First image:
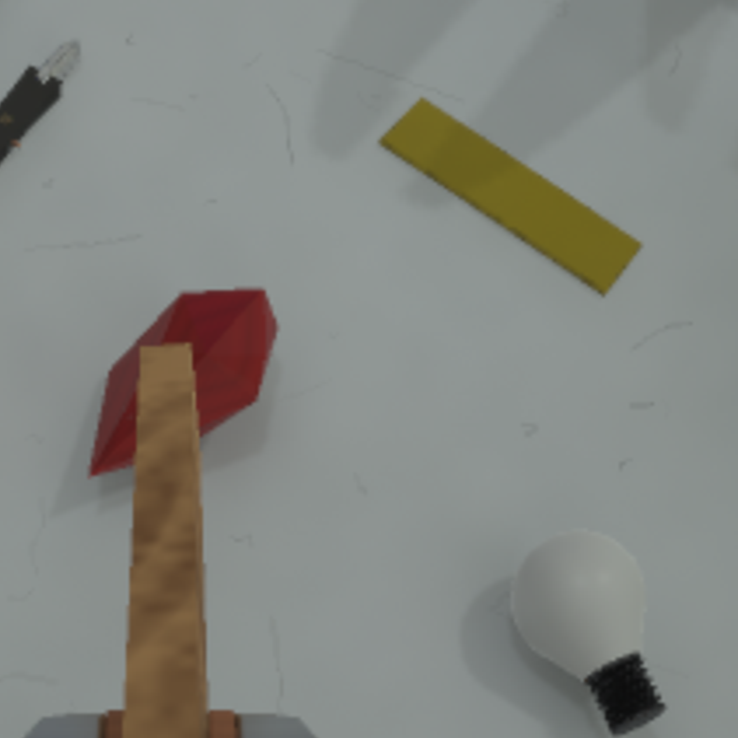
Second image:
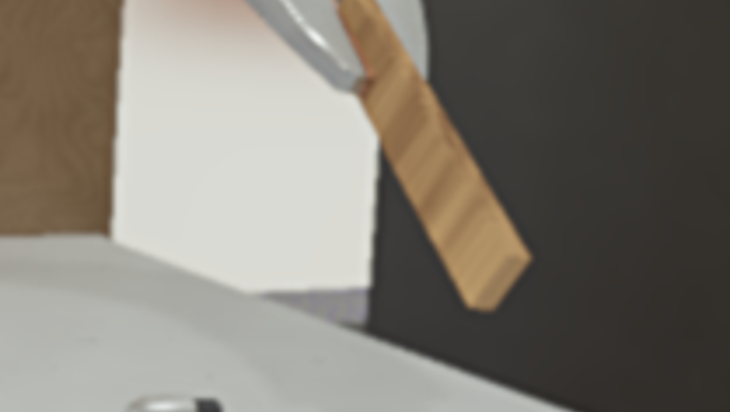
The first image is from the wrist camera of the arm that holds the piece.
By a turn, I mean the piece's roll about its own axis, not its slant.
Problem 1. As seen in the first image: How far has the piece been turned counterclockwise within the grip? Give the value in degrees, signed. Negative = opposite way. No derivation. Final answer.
5
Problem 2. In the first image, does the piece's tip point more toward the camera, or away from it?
away
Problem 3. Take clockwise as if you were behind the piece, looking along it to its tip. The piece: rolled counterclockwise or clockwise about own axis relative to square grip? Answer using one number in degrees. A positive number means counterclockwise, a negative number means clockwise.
5
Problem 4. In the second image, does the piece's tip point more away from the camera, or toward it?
toward
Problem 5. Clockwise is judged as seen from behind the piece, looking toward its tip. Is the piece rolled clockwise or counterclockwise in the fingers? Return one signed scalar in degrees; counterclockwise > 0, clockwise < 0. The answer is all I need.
5
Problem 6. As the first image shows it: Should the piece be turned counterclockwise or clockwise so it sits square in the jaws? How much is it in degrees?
clockwise, 5°
